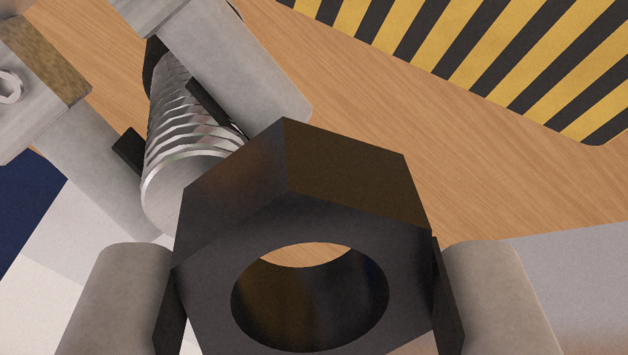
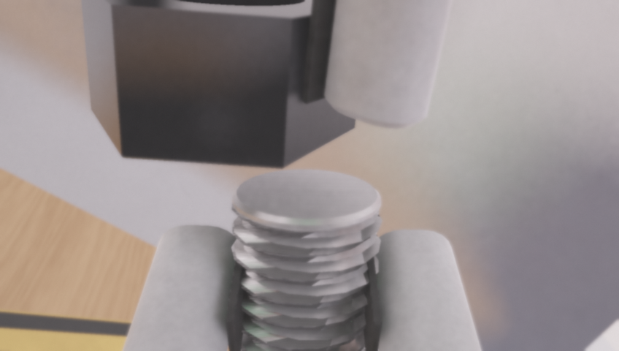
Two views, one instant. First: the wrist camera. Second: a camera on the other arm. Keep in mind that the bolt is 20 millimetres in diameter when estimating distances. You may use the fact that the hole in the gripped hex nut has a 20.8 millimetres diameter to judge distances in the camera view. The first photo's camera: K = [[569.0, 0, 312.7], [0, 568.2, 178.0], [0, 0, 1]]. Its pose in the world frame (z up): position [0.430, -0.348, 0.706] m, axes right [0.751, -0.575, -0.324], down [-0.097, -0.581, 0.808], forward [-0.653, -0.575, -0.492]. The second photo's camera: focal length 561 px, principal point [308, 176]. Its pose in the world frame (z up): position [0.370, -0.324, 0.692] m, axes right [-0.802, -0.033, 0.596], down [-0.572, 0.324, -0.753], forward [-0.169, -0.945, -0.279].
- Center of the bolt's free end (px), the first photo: [203, 201]
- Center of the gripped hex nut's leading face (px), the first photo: [302, 218]
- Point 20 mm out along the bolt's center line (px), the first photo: [206, 296]
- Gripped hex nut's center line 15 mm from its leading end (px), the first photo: [309, 290]
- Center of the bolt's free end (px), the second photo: [306, 191]
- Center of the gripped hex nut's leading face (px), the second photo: [223, 120]
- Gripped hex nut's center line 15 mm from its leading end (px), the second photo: [224, 10]
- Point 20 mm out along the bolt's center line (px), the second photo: [310, 31]
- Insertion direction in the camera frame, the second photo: [-0.02, 0.95, 0.33]
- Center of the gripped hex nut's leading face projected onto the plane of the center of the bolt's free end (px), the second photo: [224, 167]
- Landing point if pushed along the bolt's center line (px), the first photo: [295, 191]

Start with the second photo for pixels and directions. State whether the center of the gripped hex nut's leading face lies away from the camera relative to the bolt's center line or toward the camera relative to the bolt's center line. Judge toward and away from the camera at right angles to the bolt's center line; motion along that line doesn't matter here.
Away

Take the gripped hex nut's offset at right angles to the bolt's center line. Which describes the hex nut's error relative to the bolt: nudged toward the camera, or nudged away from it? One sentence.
It's nudged away from the camera.

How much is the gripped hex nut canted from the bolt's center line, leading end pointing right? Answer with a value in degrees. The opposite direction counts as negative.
-2

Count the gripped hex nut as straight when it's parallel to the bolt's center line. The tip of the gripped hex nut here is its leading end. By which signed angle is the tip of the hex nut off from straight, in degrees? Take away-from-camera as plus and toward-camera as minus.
+5°

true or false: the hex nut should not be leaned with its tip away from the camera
true

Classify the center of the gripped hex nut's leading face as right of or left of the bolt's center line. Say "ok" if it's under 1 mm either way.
Left

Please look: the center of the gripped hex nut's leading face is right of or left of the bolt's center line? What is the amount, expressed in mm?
Left, 11.1 mm
